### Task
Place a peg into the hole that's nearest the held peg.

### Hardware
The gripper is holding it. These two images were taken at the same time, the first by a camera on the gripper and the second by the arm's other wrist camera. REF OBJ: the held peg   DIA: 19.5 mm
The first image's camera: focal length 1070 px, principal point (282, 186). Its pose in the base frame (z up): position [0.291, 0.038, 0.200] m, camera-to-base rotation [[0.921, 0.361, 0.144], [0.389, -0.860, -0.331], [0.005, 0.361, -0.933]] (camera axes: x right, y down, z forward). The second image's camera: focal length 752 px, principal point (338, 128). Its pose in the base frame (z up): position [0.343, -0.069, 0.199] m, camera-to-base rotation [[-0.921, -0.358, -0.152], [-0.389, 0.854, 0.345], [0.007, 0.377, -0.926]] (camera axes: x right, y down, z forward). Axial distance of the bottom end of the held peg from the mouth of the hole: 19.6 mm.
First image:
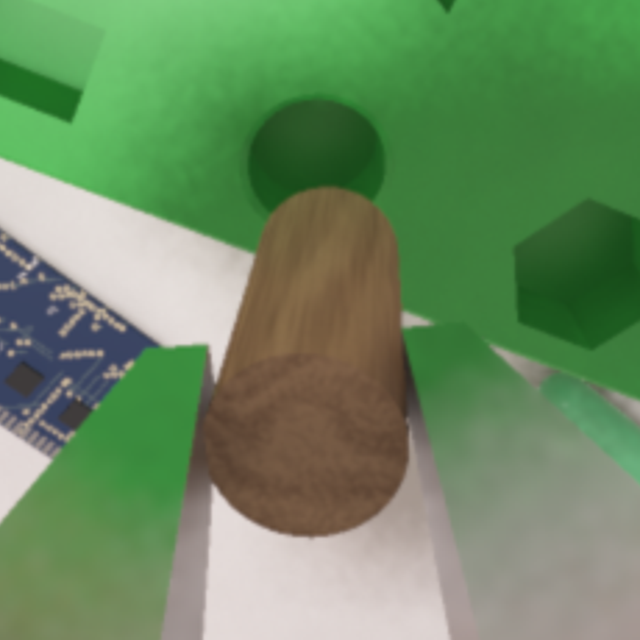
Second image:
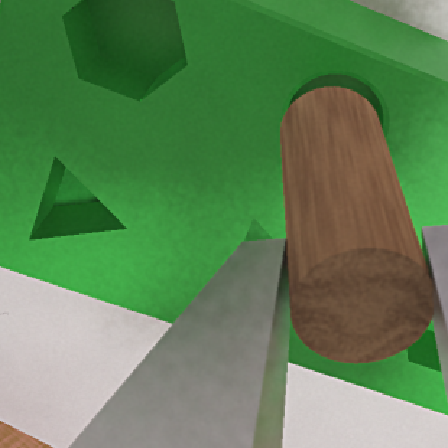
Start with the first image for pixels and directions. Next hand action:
Tilt the peg's tail end 5 degrees right and 5 degrees to the far side, pivoting on its tip. Move the peg 5.7 mm to the near side. Then slide it straight in.
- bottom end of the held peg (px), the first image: (328, 254)
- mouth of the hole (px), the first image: (316, 168)
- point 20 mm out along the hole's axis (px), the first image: (321, 218)
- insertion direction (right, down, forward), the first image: [0.00, -0.36, 0.93]
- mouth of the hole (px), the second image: (335, 122)
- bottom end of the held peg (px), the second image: (330, 132)
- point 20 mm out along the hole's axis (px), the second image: (335, 159)
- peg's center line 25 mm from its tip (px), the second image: (343, 200)
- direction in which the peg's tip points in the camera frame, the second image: [-0.09, -0.44, 0.89]
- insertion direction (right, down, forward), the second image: [-0.01, -0.38, 0.93]
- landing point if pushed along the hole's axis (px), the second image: (330, 98)
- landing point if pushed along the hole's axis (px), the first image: (322, 201)
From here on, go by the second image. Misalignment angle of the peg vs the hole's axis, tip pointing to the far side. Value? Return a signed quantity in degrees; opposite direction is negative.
-4
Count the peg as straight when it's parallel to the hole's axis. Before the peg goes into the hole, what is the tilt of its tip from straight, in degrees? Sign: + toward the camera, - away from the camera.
+4°
